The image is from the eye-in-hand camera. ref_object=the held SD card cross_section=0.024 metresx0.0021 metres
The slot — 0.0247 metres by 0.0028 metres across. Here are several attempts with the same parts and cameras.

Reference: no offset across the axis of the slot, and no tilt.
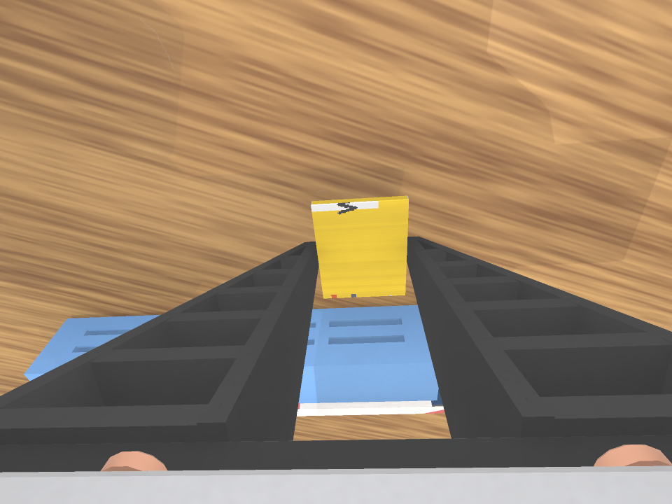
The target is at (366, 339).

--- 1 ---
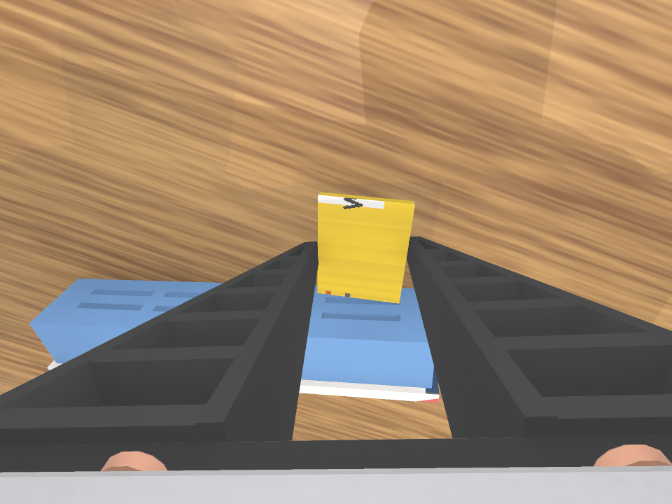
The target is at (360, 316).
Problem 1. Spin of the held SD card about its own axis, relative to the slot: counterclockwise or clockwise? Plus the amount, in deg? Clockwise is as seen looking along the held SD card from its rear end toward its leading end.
1° clockwise
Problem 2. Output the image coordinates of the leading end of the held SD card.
(358, 296)
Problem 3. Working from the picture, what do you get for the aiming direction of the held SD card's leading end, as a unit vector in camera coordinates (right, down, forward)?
[-0.03, 0.83, 0.56]

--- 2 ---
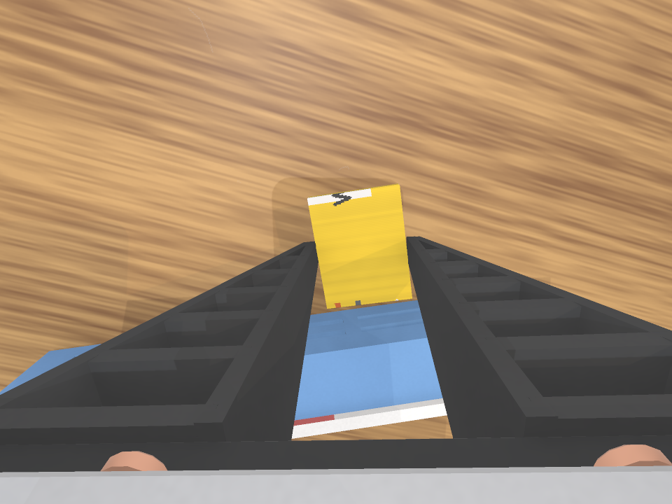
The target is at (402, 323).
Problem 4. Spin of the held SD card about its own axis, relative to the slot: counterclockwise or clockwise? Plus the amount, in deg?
8° clockwise
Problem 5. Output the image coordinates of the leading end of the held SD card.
(369, 302)
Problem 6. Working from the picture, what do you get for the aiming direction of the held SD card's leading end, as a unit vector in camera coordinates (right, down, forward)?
[0.16, 0.95, 0.28]

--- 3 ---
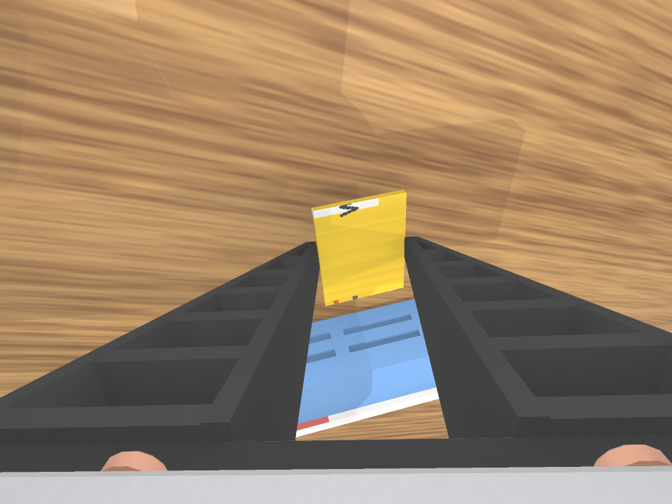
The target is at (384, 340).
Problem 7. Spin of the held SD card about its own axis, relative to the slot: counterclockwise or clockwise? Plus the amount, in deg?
1° counterclockwise
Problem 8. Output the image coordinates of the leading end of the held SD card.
(364, 294)
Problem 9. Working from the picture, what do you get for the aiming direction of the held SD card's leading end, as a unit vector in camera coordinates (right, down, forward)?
[0.08, 0.80, 0.59]

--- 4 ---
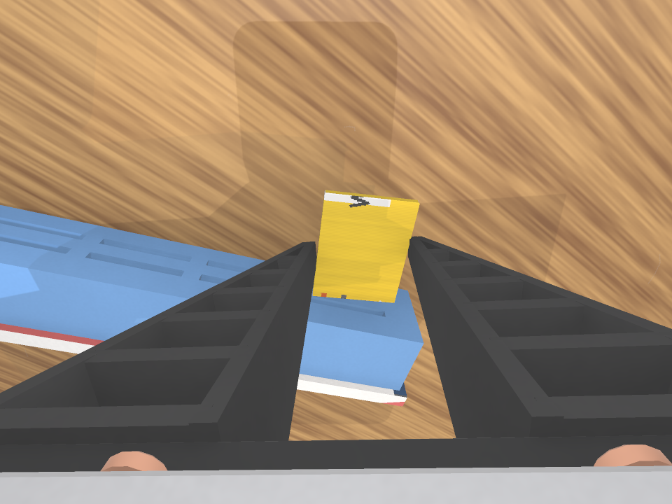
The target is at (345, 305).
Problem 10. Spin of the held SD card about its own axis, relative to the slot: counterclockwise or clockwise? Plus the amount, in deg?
0°
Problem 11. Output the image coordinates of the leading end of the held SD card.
(353, 297)
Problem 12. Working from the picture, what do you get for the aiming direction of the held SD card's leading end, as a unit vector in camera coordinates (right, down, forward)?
[-0.12, 0.86, 0.50]

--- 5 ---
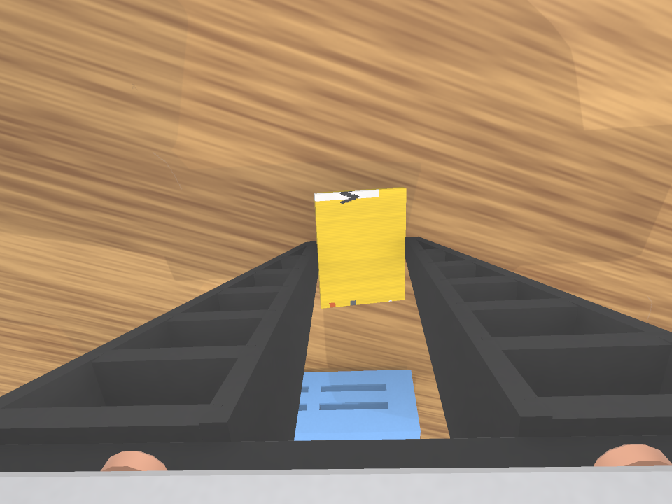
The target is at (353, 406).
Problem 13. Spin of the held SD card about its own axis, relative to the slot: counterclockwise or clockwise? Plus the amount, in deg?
11° counterclockwise
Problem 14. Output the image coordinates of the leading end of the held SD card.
(362, 303)
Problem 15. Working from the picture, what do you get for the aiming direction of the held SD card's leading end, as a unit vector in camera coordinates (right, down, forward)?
[0.04, 0.96, 0.29]

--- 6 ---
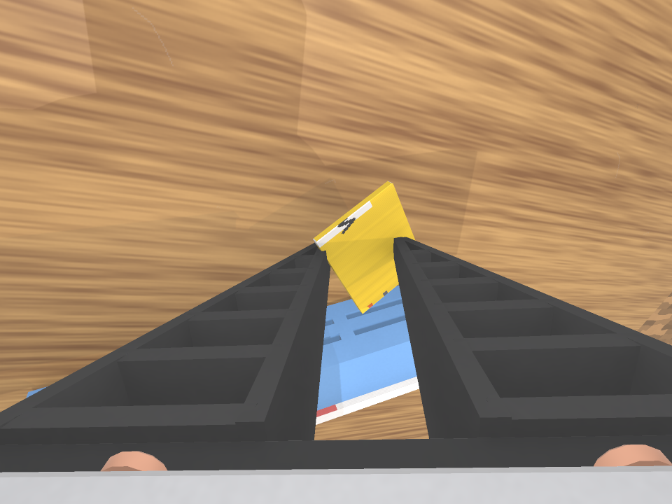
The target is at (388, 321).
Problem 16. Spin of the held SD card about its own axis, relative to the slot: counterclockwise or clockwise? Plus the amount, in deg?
12° counterclockwise
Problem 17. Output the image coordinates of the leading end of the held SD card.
(391, 286)
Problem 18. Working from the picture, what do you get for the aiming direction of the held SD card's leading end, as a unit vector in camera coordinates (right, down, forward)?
[0.39, 0.64, 0.66]

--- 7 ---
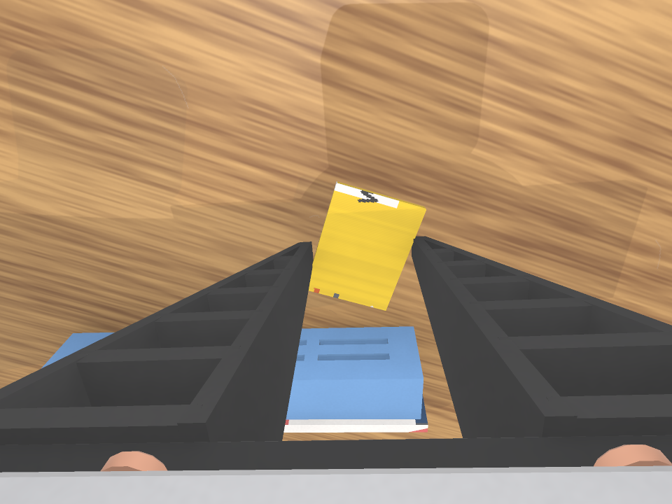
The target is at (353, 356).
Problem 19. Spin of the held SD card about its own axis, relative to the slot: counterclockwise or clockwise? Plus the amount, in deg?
1° counterclockwise
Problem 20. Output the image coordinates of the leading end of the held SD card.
(345, 298)
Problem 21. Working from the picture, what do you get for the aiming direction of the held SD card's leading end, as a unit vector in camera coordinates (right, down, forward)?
[-0.28, 0.88, 0.39]
